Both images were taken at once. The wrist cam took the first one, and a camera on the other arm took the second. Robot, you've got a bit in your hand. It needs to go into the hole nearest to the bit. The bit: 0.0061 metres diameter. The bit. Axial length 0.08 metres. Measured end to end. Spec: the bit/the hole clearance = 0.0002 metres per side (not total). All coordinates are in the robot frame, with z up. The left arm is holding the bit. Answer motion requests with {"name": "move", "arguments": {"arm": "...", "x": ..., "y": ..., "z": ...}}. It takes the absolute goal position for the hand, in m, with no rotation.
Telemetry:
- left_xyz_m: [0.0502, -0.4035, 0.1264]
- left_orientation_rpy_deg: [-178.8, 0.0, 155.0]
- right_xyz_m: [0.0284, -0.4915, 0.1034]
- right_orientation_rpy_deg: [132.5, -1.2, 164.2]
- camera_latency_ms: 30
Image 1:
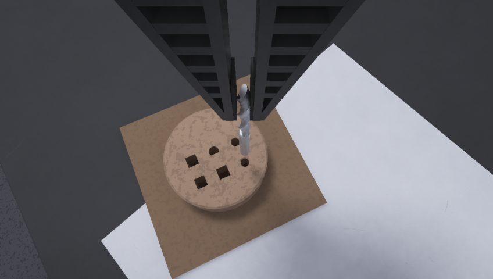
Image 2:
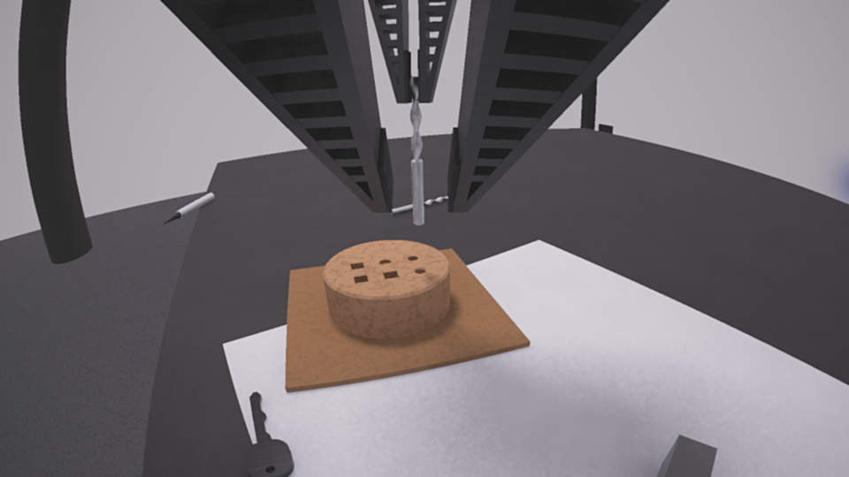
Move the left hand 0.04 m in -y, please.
{"name": "move", "arguments": {"arm": "left", "x": 0.0502, "y": -0.4435, "z": 0.1264}}
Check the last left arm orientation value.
[-178.8, 0.0, 155.0]
